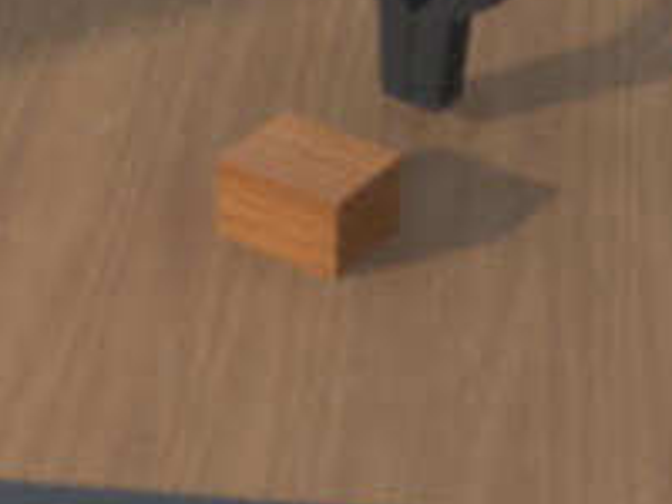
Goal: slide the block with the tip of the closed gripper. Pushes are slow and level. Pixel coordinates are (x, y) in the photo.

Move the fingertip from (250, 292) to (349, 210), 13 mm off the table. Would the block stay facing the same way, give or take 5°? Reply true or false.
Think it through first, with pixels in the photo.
In the photo, it goes mostly right.
The center of mass is at (309, 194). Projected to the push's height, it's at (309, 185).
The push's line passes below the center of mass.
Pushing right, below the center of mass, turns it counterclockwise.
Answer: false
